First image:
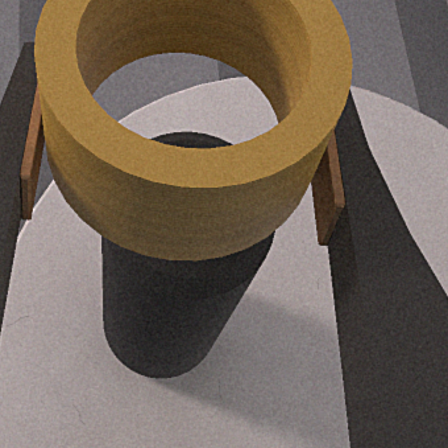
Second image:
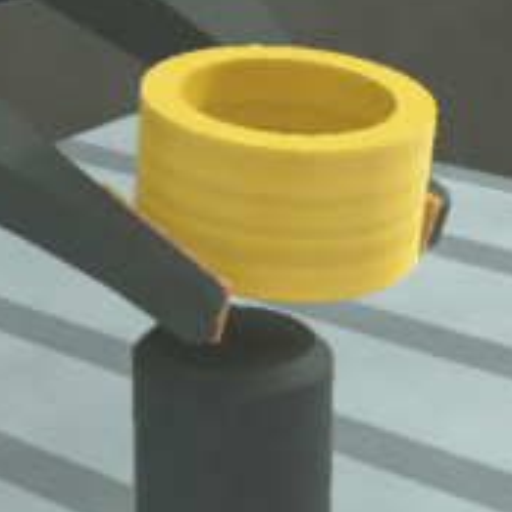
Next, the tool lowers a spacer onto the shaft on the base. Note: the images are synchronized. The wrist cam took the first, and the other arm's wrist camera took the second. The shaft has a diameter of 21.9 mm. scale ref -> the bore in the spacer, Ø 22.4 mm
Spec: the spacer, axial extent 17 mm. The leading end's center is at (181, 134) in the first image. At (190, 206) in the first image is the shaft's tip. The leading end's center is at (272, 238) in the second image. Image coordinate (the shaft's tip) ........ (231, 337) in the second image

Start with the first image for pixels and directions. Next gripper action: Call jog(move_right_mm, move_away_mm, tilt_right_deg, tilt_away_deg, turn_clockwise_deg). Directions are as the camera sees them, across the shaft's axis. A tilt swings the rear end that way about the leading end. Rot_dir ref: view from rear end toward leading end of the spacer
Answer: jog(2.9, -3.5, 1, -6, 0)
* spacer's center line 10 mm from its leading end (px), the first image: (188, 84)
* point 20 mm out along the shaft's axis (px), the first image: (208, 139)
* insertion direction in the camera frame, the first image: [-0.06, 0.43, 0.90]
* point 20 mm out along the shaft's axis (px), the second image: (230, 166)
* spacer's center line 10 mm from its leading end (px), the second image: (281, 153)
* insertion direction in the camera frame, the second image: [0.06, 0.95, 0.31]
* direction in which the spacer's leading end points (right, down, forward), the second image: [-0.01, 0.92, 0.38]
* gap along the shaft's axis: 12.1 mm
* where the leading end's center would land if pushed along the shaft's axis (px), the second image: (272, 342)
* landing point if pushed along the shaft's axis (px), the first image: (173, 175)
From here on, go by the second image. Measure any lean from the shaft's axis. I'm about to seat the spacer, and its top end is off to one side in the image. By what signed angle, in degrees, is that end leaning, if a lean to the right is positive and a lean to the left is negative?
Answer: 5°
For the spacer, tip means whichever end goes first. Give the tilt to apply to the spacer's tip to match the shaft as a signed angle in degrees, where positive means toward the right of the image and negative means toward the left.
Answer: +5°
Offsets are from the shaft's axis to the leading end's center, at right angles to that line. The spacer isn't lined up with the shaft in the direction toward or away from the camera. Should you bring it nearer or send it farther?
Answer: Farther
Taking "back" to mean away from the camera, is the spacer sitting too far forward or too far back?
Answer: too far forward
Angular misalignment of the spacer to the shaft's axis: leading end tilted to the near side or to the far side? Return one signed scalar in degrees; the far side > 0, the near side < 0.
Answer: 4
